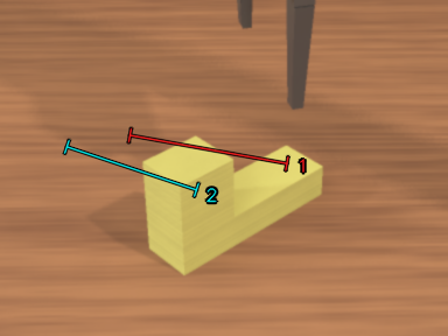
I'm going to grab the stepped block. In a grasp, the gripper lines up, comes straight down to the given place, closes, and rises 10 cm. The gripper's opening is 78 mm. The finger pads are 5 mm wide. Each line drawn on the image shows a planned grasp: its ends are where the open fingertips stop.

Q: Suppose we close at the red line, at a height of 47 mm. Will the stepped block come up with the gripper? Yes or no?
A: No
